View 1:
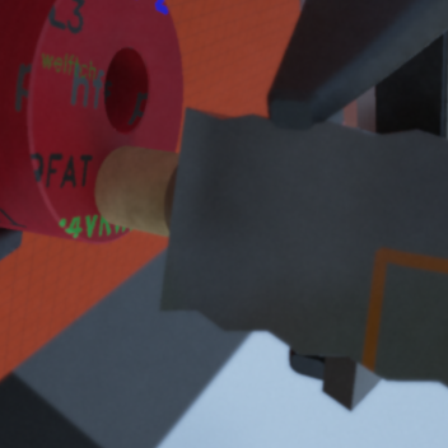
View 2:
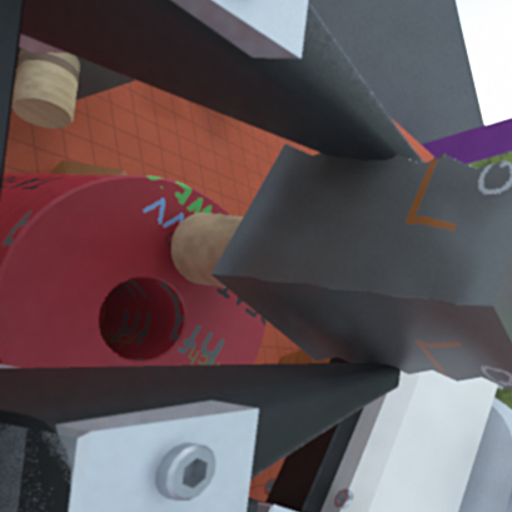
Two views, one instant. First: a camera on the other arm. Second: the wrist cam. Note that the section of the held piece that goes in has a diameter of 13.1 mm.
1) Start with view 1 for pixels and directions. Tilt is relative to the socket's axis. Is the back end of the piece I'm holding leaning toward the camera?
Yes.
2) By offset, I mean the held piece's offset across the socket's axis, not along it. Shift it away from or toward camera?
Away
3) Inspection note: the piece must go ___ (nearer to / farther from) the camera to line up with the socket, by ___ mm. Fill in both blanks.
Farther from, 1.0 mm
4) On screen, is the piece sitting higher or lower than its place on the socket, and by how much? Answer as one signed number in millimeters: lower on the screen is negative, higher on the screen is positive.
-15.7 mm
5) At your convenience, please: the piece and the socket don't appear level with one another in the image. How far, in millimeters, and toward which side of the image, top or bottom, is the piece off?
Toward the bottom, 15.7 mm
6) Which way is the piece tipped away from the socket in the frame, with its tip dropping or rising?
rising
